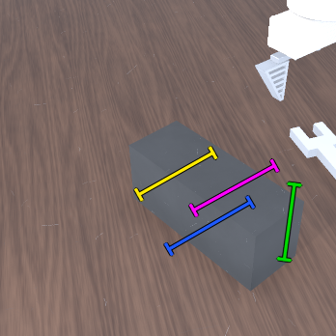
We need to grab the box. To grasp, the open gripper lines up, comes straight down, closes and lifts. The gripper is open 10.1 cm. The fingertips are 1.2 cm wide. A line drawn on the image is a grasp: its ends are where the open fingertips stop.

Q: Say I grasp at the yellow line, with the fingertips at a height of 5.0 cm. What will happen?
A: It's held firmly, and lifts cleanly.
